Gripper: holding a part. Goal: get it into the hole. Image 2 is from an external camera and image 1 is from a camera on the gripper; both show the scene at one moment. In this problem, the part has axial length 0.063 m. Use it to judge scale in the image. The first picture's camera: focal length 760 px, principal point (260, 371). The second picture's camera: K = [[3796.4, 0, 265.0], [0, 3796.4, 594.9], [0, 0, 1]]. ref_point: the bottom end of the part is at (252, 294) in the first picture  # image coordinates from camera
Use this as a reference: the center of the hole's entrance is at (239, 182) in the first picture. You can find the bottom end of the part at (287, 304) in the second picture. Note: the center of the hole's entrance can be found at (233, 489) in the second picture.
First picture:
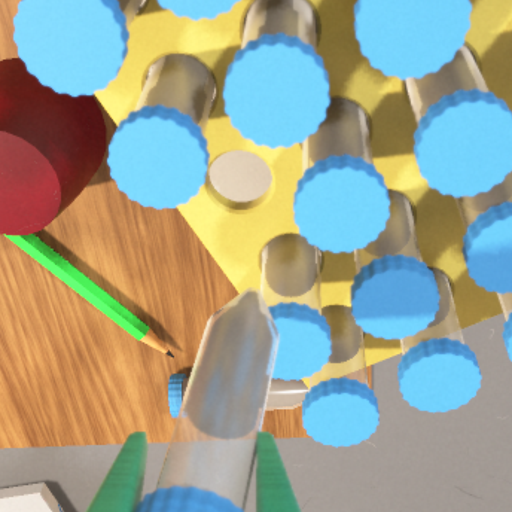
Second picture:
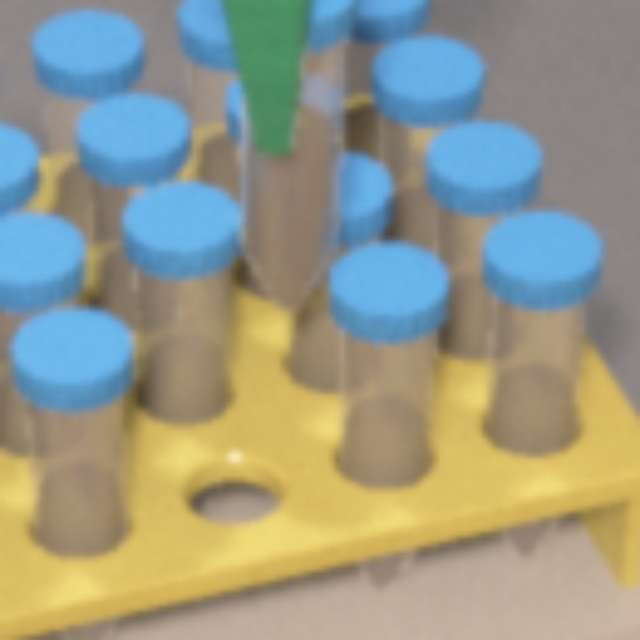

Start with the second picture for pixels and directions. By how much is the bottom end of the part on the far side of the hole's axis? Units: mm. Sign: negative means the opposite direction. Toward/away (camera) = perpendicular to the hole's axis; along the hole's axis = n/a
+3.0
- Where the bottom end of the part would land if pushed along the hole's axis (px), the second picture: (286, 476)

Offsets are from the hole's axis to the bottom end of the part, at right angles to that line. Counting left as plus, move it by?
8.3 mm

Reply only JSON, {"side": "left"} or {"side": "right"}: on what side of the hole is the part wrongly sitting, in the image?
{"side": "right"}
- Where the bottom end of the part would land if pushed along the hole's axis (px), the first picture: (259, 211)
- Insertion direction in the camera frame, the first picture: [0.04, -0.66, 0.75]
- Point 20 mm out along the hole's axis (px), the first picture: (234, 226)
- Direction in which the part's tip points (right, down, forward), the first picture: [0.15, -0.68, 0.71]
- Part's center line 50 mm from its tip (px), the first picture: (204, 482)

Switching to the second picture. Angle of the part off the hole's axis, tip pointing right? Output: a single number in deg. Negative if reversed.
-1
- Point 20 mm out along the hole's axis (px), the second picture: (233, 390)

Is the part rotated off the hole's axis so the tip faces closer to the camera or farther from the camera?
Farther
